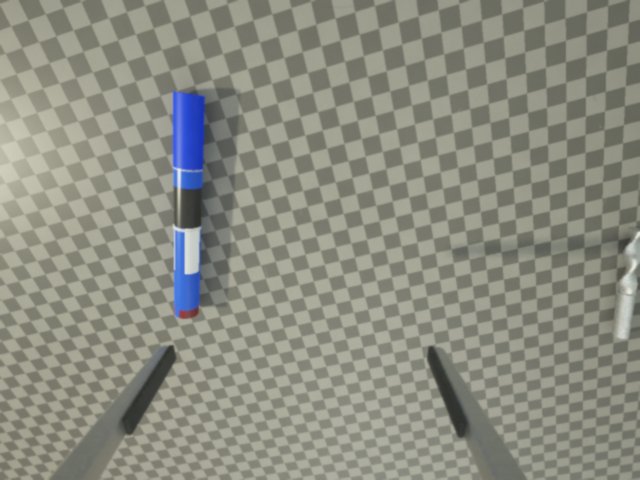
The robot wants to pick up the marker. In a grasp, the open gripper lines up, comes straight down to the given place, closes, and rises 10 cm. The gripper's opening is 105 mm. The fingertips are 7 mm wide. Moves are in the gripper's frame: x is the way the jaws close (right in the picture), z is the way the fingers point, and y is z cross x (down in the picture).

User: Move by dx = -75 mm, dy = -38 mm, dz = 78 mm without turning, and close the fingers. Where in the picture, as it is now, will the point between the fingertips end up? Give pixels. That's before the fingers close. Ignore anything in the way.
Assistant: (181, 211)

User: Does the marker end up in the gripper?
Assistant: No.
